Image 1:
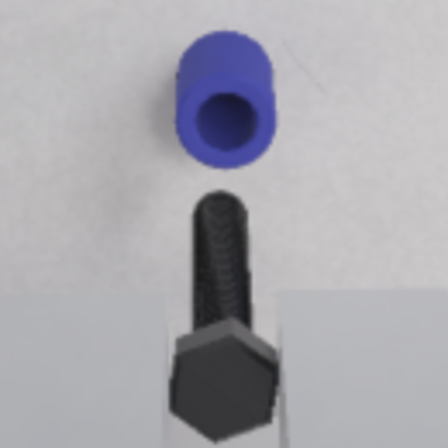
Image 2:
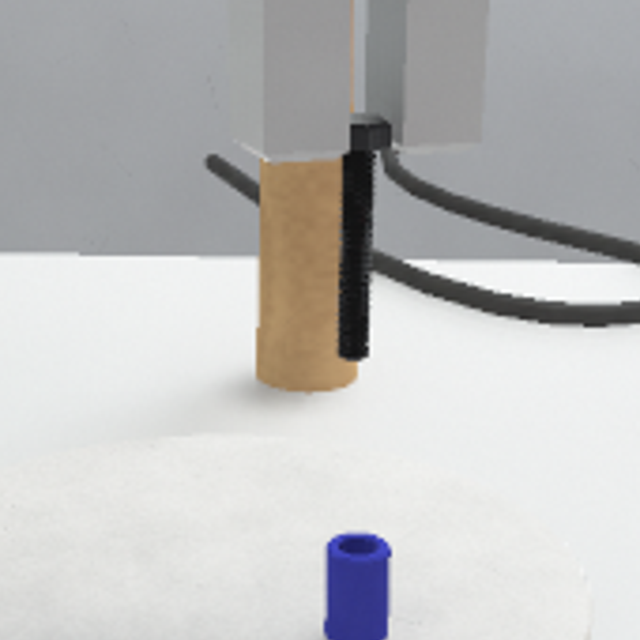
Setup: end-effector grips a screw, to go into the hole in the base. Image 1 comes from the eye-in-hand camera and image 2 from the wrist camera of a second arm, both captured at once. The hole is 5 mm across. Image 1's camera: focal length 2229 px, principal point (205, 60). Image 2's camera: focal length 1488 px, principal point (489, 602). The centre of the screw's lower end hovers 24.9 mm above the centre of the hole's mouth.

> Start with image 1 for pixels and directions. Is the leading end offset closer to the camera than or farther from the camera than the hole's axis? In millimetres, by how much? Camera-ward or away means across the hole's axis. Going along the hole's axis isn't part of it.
closer, 1 mm

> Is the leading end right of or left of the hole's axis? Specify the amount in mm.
left, 1 mm

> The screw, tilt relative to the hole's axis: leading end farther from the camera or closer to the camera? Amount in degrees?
closer, 1°
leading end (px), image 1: (219, 214)
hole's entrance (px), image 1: (226, 122)
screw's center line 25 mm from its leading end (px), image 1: (223, 372)
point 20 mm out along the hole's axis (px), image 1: (228, 209)
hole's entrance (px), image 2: (358, 545)
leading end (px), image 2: (352, 355)
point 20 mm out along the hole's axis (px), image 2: (361, 397)
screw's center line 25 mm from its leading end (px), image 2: (359, 143)
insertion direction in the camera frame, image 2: [-0.06, 0.87, 0.48]
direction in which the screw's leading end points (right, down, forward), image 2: [-0.08, 0.86, 0.50]
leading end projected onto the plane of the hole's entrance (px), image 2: (349, 541)
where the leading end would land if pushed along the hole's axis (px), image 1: (218, 106)
